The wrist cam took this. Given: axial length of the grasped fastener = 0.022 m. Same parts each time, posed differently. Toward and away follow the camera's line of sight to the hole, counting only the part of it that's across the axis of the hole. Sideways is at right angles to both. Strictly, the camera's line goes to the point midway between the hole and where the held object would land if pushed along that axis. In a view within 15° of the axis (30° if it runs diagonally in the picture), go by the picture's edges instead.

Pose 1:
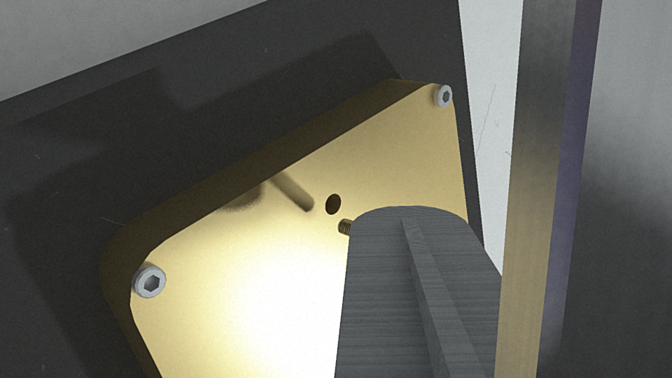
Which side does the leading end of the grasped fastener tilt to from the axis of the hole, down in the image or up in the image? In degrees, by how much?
Down, 1°
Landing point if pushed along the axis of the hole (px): [326, 219]
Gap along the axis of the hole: 6 mm

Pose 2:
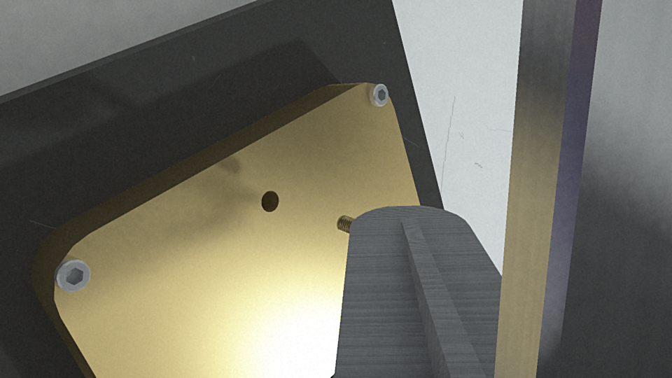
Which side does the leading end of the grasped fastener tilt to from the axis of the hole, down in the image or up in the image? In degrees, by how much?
Up, 7°
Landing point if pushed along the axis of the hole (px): [295, 212]
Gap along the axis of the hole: 18 mm

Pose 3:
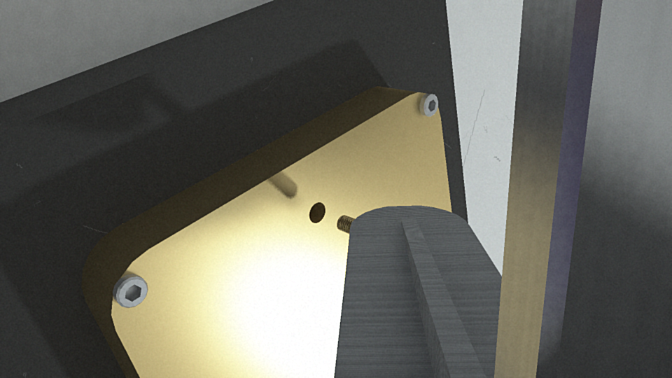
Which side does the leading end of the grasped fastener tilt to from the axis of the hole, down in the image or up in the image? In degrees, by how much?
0°
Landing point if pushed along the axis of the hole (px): [317, 212]
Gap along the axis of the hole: 9 mm

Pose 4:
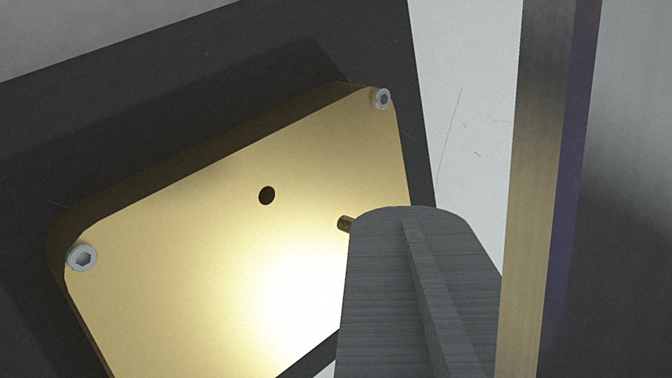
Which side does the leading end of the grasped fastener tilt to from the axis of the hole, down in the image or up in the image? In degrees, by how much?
Down, 2°
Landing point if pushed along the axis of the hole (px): [275, 192]
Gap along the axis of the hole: 28 mm

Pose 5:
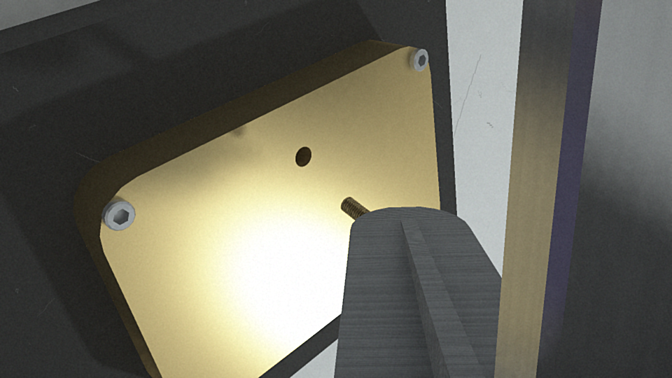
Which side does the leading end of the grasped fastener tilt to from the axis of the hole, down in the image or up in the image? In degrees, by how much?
Up, 10°
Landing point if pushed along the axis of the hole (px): [296, 180]
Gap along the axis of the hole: 19 mm

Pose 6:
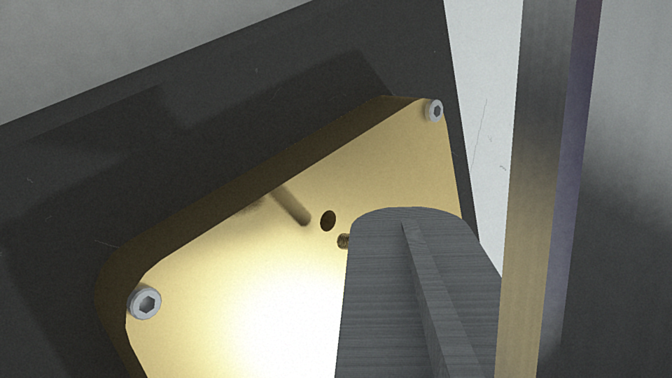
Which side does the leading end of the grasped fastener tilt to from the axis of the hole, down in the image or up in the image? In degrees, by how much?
Down, 9°
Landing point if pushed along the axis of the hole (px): [324, 235]
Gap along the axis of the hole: 6 mm

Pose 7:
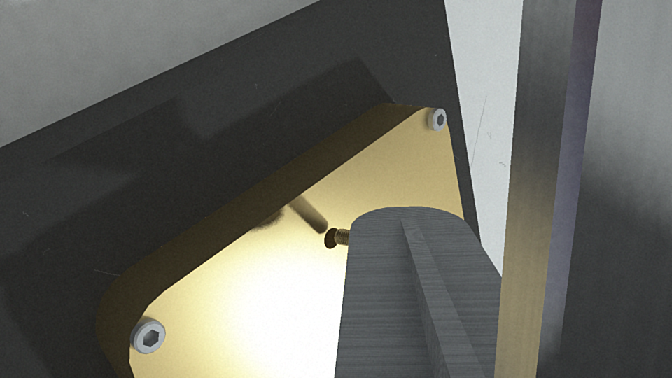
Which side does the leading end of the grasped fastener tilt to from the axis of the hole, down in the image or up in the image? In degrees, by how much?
Down, 7°
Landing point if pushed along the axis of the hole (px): [331, 233]
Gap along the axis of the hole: 3 mm

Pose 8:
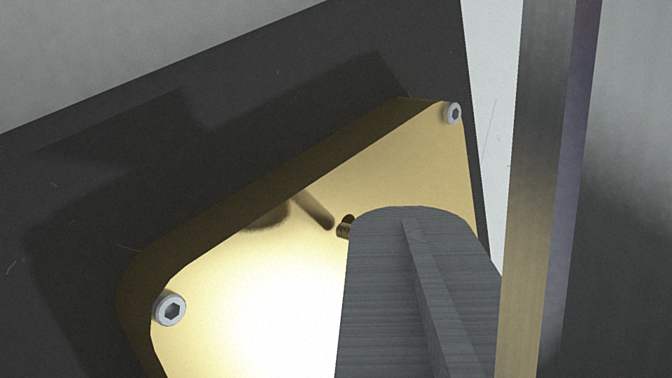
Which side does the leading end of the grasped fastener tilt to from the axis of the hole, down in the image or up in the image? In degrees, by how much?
Down, 3°
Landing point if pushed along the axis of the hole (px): [335, 228]
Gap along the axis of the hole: 2 mm
